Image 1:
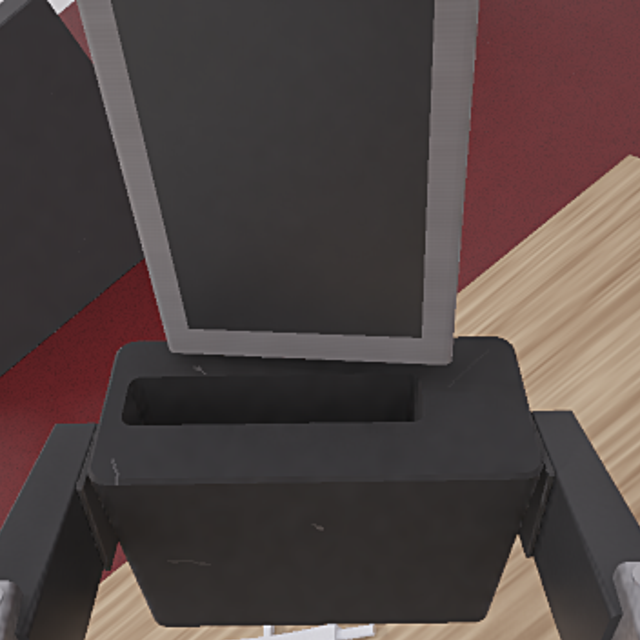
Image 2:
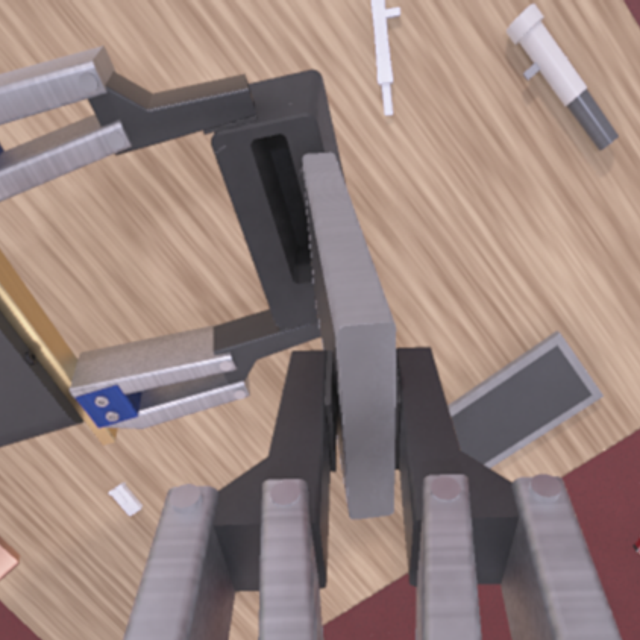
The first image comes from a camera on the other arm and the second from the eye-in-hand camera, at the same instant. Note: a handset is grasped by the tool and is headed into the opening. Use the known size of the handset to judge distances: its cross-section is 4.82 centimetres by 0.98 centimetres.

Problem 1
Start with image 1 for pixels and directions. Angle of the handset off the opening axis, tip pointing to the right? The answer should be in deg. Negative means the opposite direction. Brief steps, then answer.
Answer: Tip at (310,342)
30 mm back along its center line: (292,160)
If it were straight, that would be at (303,173)
The difference has a component of 9.5 px to the left
At about 7.22 px/mm, that's 9.5 / 7.22 = 1.3 mm
Its tail end leans asin(1.3 / 30) = 2° that way, so its tip points to the right
So: 2
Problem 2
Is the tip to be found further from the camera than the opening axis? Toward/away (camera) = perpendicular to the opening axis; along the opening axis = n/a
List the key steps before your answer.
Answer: Image 1: tip at (310,342), opening at (273,398)
Image 2: tip at (324,232), opening at (290,215)
Let g be the gap along the axis, d the offset away from image 1's camera, and s the offset to the right in image 1
s ≈ 6.8 mm
In image 1 it looks 9.0 mm out along the axis: 0.7 g + 0.71 d - 0.03 s = 9.0
In image 2 it looks 11.6 mm across the axis (right is positive): 0.88 d + 0.47 s = 11.6
Solving: g = 3.5 mm, d = 9.6 mm
So: yes
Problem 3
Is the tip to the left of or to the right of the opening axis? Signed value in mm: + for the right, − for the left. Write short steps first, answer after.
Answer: Tip at (310,342), opening at (273,398)
Gap along the axis ≈ 3.4 mm
Pushed straight in, it lands at (310,357)
Its miss has a component of 39.6 px to the right
Scale that way ≈ 5.87 px/mm
Offset = 39.6 / 5.87 = 6.7 mm
So: 6.7
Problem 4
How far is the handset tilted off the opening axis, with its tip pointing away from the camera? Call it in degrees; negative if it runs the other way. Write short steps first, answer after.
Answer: Tip at (310,342)
30 mm back along its center line: (292,160)
If it were straight, that would be at (303,173)
The difference has a component of 15.1 px further from the camera
At about 3.78 px/mm, that's 15.1 / 3.78 = 4.0 mm
Its tail end leans asin(4.0 / 30) = 8° that way, so its tip points nearer to the camera
So: -8
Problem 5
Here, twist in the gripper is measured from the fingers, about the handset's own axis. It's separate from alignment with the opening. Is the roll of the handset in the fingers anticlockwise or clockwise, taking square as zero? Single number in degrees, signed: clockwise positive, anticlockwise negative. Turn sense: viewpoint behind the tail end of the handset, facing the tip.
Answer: 0
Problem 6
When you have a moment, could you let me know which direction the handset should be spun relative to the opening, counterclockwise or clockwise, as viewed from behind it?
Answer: Counterclockwise
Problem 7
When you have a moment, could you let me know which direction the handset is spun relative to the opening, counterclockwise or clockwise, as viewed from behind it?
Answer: Clockwise
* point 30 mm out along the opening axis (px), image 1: (257,238)
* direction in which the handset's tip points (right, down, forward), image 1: [0.06, 0.70, 0.71]
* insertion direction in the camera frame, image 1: [0.01, 0.60, 0.80]
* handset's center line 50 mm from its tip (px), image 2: (341,307)
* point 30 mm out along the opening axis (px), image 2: (282,262)
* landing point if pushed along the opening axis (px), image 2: (324,227)
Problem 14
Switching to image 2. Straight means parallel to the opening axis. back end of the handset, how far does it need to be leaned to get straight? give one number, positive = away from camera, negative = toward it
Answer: +5°
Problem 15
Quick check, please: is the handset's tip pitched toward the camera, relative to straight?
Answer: No
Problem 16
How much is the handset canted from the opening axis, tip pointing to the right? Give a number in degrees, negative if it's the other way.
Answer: -6
